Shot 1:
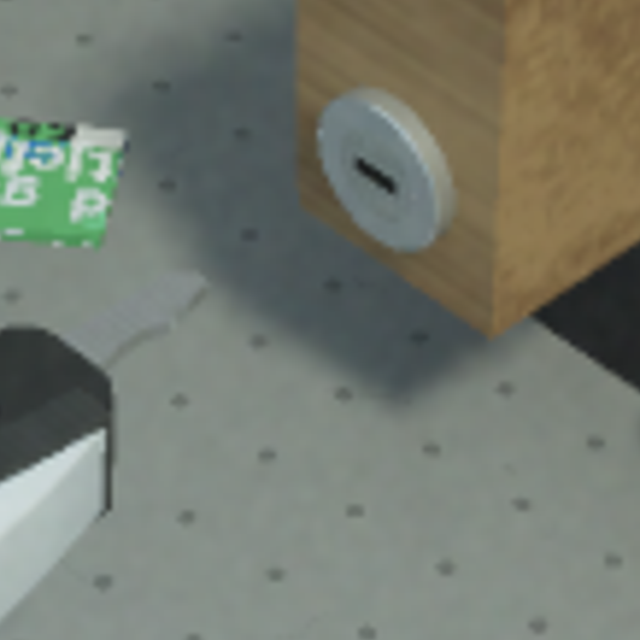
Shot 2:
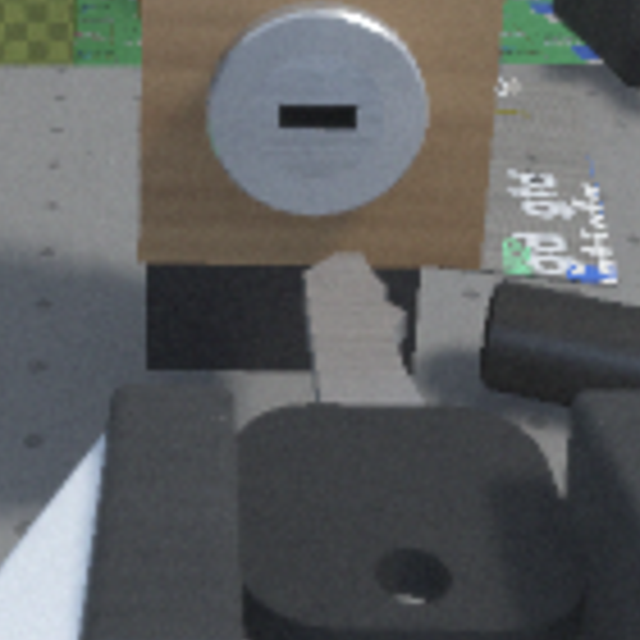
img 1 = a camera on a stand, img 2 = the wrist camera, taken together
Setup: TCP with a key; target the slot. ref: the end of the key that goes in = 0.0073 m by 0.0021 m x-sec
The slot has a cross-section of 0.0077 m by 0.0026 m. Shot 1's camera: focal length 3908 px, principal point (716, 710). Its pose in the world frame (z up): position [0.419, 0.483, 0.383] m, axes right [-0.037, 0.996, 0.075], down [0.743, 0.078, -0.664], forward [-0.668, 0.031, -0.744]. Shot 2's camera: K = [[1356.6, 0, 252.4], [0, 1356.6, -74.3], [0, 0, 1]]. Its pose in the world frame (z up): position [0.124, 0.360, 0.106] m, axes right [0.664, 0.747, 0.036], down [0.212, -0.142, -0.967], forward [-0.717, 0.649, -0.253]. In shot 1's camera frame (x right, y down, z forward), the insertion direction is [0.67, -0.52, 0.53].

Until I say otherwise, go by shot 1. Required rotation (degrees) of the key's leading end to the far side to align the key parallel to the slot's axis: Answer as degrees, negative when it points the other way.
+0.1
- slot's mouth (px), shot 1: (376, 175)
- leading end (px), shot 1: (202, 283)
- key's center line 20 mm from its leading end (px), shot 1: (80, 360)
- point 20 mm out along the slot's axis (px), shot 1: (261, 247)
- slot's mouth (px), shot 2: (318, 116)
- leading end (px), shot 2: (347, 266)
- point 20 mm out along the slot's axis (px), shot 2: (336, 208)
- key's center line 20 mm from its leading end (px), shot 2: (377, 423)
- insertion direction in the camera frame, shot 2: [-0.03, -0.25, 0.97]
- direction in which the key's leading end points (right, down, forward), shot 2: [-0.03, -0.25, 0.97]
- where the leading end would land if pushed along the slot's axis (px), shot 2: (318, 115)
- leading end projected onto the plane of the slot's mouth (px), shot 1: (376, 175)
